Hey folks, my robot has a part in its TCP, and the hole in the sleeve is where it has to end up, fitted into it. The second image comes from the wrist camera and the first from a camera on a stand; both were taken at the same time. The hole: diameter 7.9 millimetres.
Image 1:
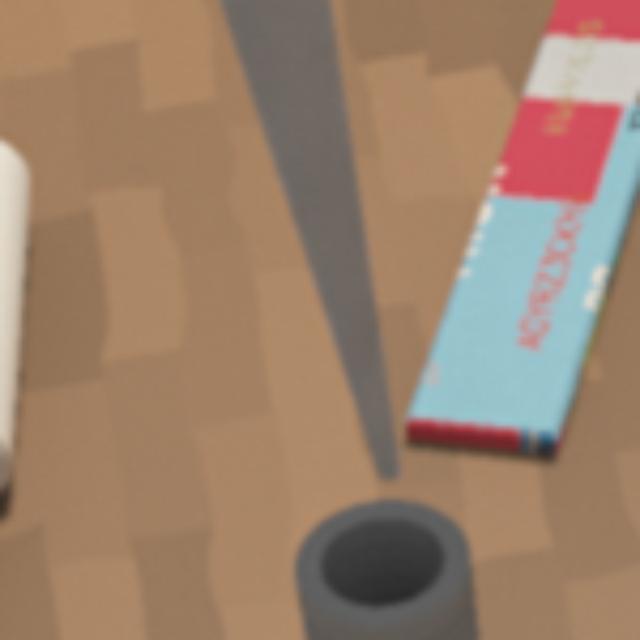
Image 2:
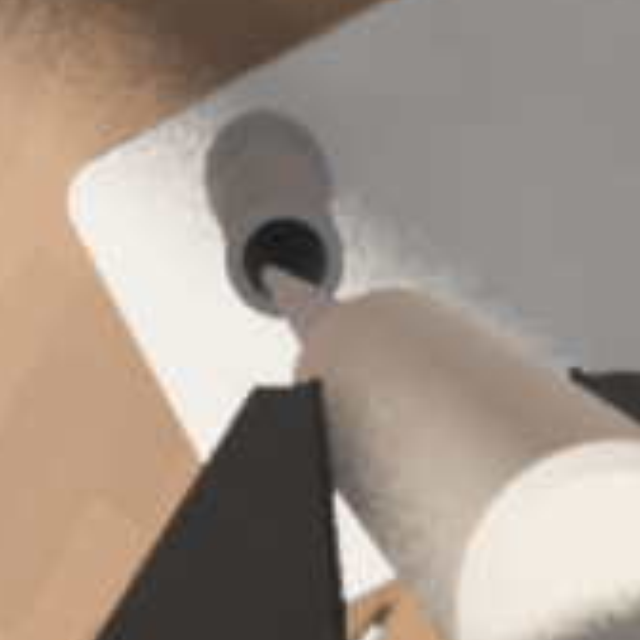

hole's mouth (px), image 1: (382, 561)
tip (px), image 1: (389, 471)
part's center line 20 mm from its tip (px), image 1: (335, 246)
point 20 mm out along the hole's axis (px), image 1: (350, 323)
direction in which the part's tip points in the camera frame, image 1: [0.15, 0.61, 0.78]
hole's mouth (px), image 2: (285, 259)
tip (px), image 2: (270, 274)
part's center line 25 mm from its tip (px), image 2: (315, 317)
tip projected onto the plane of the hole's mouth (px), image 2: (268, 262)
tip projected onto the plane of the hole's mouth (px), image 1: (398, 547)
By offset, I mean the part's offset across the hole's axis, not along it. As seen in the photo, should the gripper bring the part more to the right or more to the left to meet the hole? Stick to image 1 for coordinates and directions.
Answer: It should bring it more to the left.
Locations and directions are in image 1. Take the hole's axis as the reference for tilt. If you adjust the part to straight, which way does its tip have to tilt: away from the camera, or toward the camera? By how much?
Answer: Toward the camera, 5 degrees
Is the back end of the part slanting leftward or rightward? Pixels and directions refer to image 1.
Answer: It slants leftward.
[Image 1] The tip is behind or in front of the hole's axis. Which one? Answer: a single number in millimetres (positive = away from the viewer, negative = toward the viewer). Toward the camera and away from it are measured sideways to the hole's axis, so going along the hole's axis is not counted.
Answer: 1.1
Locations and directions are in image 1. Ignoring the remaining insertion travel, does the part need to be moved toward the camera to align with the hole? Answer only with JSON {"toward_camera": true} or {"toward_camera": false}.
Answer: {"toward_camera": true}
